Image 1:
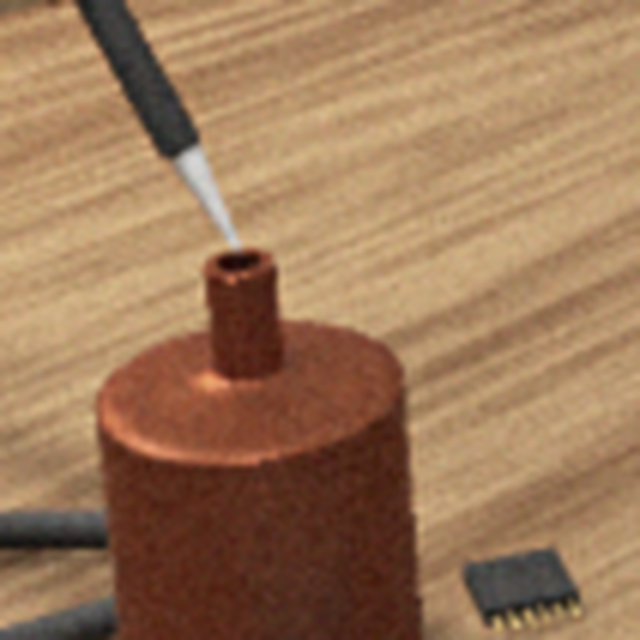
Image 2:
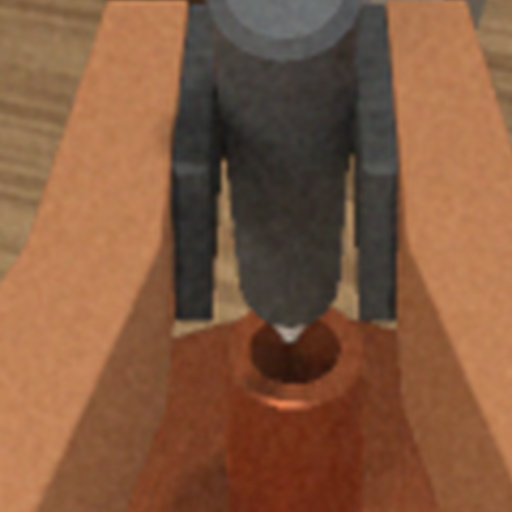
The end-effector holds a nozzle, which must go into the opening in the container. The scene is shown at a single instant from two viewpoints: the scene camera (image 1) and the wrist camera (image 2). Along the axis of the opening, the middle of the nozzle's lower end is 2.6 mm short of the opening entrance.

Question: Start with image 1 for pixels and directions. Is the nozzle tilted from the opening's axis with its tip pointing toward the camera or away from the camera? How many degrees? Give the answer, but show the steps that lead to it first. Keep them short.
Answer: If it were straight, the nozzle would be seen about 66° from end-on
It's seen about 86° from end-on
Its rear end leans 86 - 66 = 20° away from the camera, so its tip points toward the camera
Answer: 20° toward
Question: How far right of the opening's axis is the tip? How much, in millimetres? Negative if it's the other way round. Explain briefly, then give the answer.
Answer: Tip at (237, 249), opening at (239, 262)
Gap along the axis ≈ 2.6 mm
Pushed straight in, it lands at (238, 260)
Its miss has a component of 0.5 px left
Scale that way ≈ 5.04 px/mm
Offset = 0.5 / 5.04 = 0.1 mm
Answer: -0.1
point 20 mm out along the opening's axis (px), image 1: (231, 170)
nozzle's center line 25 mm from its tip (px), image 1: (177, 140)
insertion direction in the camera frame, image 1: [0.03, 0.95, 0.31]
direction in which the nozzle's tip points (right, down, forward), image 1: [0.48, 0.88, 0.05]
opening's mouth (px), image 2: (294, 348)
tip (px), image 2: (290, 334)
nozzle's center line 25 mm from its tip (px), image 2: (289, 271)
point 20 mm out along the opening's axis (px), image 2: (294, 202)
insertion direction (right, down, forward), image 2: [0.00, 0.84, 0.54]
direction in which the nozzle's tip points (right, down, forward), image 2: [0.00, 0.45, 0.89]
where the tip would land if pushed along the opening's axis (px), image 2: (290, 352)
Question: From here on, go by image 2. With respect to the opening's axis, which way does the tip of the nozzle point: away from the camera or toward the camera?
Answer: away
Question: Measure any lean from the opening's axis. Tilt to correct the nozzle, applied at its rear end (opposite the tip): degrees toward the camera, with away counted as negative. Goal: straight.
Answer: -30°
